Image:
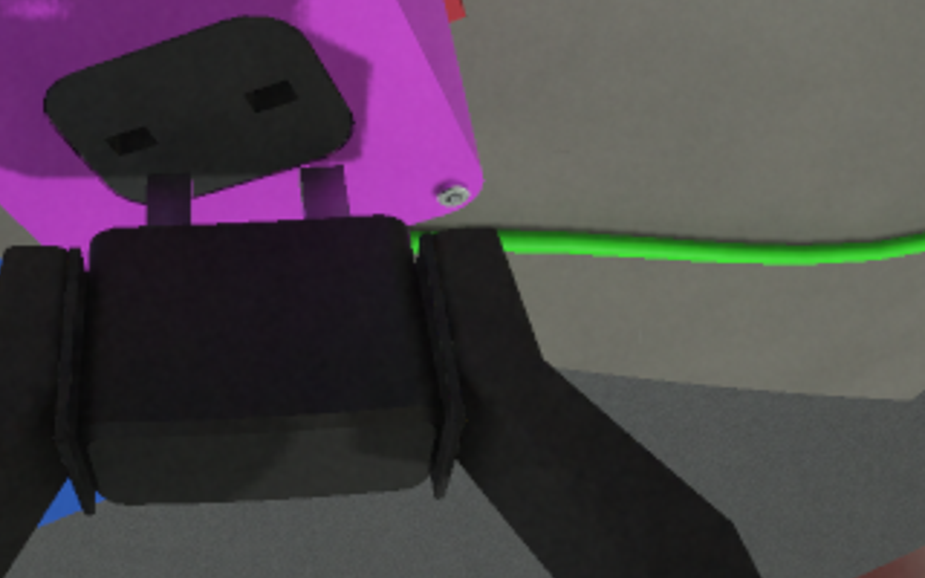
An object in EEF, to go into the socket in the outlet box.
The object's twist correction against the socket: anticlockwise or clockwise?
The twist correction is anticlockwise.
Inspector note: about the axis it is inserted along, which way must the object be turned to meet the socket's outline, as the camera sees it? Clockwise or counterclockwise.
counterclockwise
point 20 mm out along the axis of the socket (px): (198, 235)
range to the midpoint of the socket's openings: 15.4 cm
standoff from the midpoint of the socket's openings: 3 mm
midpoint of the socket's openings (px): (199, 119)
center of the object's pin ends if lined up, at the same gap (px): (199, 134)
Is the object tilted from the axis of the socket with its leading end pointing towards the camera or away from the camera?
away
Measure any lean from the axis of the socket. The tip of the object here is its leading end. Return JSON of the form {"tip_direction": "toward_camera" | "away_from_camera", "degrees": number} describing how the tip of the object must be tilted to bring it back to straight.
{"tip_direction": "toward_camera", "degrees": 4}
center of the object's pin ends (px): (245, 177)
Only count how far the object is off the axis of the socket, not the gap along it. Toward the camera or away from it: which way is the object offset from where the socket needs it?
Away
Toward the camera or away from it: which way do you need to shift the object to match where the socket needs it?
Toward
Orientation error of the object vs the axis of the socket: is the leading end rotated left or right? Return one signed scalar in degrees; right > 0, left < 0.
-1
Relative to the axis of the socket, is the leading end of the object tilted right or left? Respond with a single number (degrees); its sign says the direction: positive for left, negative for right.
1
